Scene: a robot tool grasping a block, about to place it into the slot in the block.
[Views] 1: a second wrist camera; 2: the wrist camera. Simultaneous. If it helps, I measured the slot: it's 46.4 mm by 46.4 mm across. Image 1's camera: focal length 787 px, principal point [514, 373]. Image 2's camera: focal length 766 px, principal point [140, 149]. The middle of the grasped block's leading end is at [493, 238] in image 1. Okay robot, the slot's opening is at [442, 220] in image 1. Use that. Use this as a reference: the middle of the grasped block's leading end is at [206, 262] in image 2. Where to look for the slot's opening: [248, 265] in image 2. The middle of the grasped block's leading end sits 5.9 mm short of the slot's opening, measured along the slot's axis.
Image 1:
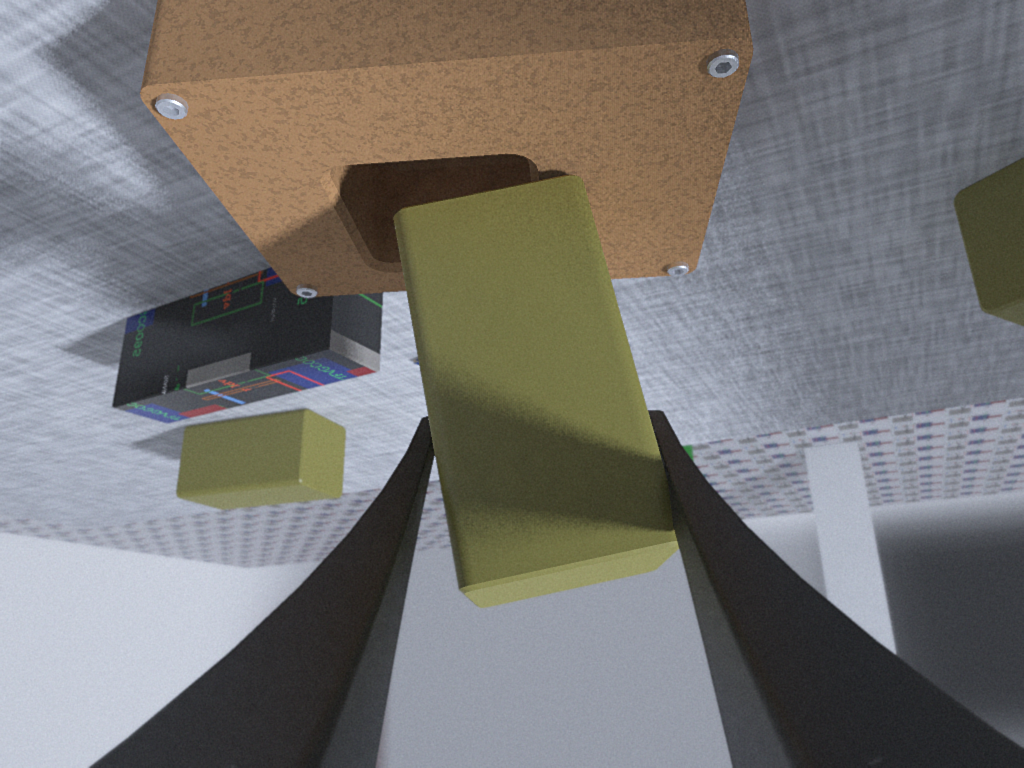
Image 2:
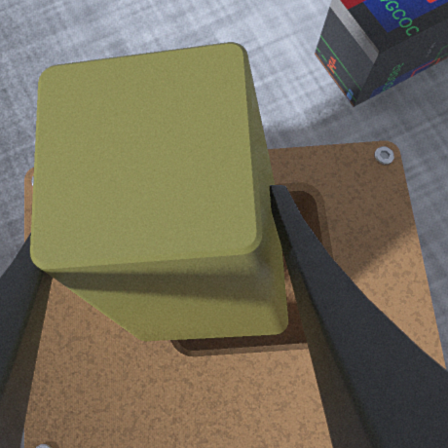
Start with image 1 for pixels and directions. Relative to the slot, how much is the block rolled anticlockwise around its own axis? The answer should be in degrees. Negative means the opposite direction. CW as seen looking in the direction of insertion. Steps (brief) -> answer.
Across its leading end, its midline runs from [410, 255] to [575, 222]
Matched to the slot, that would run from [411, 257] to [576, 220]
So it's rolled about 3° clockwise
Answer: -3

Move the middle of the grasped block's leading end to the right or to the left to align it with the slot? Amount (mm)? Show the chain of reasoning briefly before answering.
Leading end at [493, 238], slot at [442, 220]
Gap along the axis ≈ 5.9 mm
Pushed straight in, it lands at [493, 218]
Its miss has a component of 50.6 px to the right
Scale that way ≈ 3.98 px/mm
Offset = 50.6 / 3.98 = 12.7 mm
Answer: 12.7 mm left

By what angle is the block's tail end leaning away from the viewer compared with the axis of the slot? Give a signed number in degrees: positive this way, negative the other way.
-1

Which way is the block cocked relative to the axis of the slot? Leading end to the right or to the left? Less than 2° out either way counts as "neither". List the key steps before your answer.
Leading end at [493, 238]
50 mm back along its center line: [536, 427]
If it were straight, that would be at [495, 431]
The difference has a component of 40.4 px to the right
At about 4.41 px/mm, that's 40.4 / 4.41 = 9.2 mm
Its tail end leans asin(9.2 / 50) = 11° that way, so its leading end points to the left
Answer: left

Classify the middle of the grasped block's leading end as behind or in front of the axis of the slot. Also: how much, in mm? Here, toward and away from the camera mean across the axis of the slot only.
1.3 mm in front
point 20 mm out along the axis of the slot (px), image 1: [441, 291]
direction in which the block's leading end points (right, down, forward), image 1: [-0.20, -0.91, 0.35]
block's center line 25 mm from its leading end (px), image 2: [192, 237]
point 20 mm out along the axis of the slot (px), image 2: [255, 247]
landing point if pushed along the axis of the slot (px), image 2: [205, 267]
